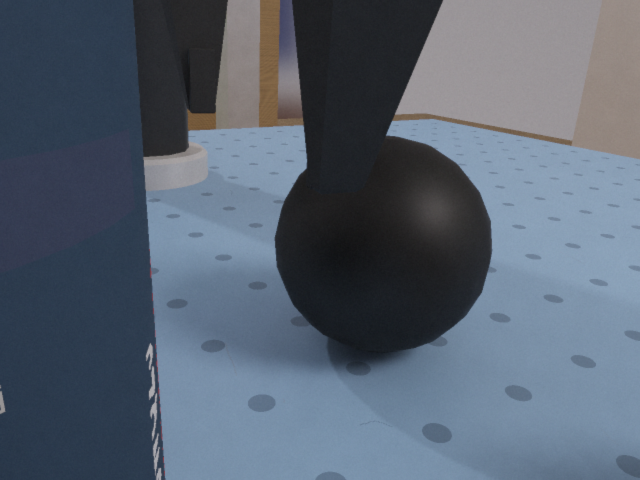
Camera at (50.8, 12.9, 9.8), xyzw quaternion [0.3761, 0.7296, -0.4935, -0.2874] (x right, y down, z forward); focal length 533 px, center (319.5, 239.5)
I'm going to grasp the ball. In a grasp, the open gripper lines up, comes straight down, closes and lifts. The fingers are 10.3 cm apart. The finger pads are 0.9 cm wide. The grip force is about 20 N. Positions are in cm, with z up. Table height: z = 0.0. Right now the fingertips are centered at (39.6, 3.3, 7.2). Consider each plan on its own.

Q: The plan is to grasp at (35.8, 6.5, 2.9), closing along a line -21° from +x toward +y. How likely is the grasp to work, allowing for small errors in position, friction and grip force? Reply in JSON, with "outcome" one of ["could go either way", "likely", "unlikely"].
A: {"outcome": "likely"}

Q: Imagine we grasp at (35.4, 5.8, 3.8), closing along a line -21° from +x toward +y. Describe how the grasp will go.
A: It's held firmly, and lifts cleanly.
